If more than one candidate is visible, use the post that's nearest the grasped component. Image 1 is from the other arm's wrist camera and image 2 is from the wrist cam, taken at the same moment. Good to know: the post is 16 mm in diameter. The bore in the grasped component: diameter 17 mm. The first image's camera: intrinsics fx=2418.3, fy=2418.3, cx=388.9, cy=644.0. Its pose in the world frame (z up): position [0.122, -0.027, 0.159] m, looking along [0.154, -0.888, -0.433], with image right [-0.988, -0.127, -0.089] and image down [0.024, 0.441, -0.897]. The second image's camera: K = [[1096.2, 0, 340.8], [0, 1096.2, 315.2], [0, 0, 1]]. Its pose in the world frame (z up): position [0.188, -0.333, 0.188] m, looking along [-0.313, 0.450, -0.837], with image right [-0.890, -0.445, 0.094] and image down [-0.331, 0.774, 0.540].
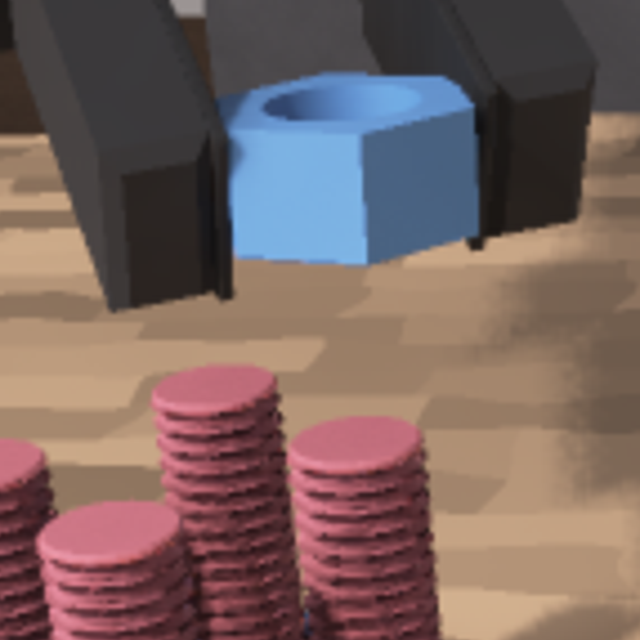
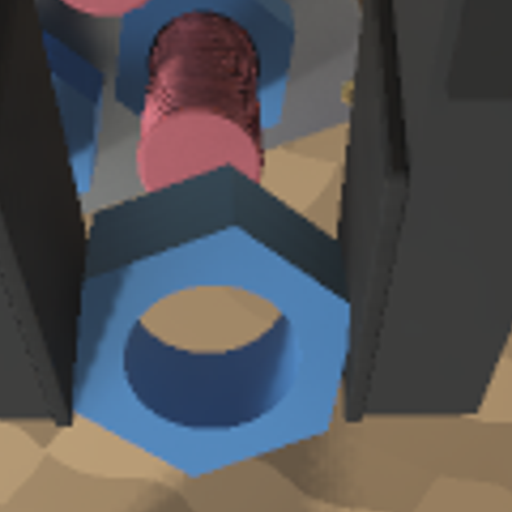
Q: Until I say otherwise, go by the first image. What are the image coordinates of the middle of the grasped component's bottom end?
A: [350, 229]

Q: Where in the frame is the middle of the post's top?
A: [355, 438]

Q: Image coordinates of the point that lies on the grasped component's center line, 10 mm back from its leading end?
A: [344, 136]

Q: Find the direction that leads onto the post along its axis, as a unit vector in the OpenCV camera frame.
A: [0.09, 0.90, 0.43]

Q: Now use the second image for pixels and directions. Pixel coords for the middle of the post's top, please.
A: [200, 167]

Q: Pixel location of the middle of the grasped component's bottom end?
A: [209, 287]

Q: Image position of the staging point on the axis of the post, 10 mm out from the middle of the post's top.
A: [199, 204]

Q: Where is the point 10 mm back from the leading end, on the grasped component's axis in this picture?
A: [211, 339]

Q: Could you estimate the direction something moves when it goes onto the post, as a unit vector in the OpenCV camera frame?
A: [-0.09, -0.54, 0.84]

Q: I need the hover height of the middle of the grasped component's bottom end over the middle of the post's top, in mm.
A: 24.6 mm

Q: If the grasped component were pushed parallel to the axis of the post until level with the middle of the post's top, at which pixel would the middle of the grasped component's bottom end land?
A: [210, 185]

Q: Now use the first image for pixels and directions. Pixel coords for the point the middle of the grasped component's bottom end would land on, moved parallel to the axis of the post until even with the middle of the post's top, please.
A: [371, 444]

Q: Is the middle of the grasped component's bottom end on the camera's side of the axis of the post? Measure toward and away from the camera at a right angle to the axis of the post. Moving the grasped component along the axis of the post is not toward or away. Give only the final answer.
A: Yes

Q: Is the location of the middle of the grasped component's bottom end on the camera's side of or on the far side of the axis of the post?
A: Camera's side

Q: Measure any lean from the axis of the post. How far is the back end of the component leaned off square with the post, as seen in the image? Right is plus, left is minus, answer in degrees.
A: 2°
